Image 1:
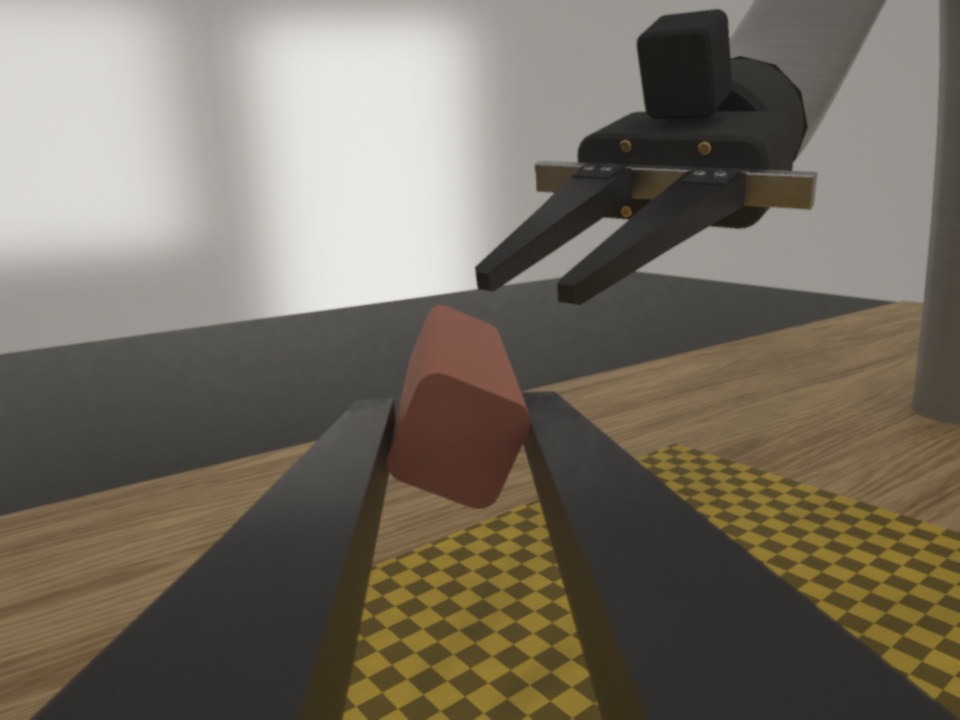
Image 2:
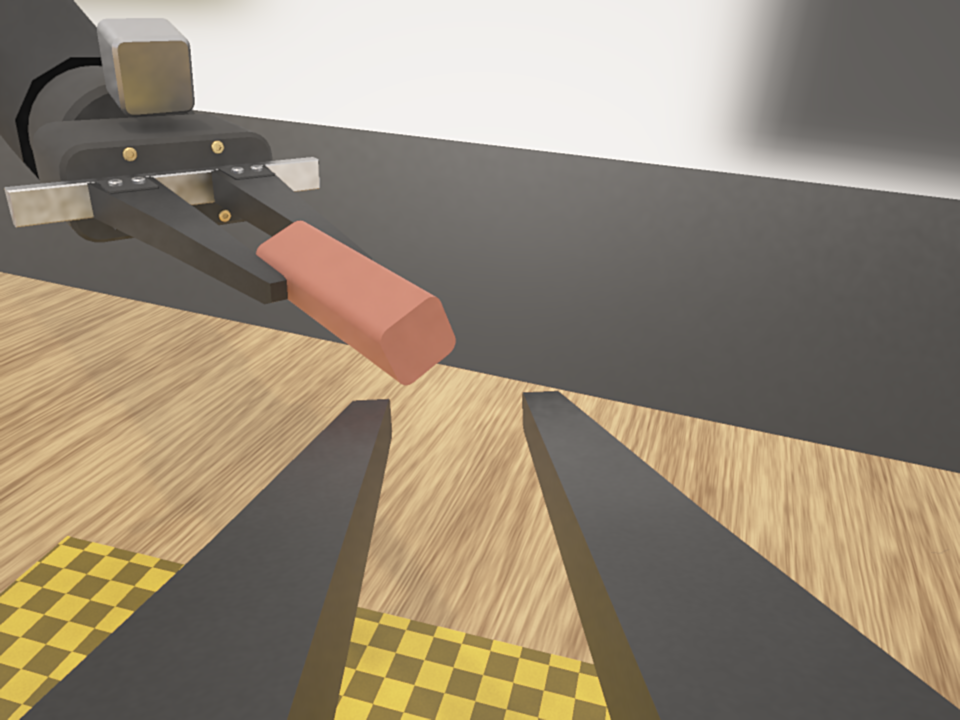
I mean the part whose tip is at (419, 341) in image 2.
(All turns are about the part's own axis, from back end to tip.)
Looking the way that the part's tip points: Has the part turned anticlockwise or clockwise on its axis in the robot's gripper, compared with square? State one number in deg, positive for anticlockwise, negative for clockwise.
-25.1
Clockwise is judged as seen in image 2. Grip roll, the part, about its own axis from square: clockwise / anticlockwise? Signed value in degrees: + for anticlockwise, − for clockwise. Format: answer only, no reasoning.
25.1
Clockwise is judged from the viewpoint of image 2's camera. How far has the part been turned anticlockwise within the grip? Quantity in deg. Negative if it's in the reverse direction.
25.1
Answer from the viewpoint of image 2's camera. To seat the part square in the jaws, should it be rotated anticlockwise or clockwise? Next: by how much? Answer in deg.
Clockwise, 25.1°
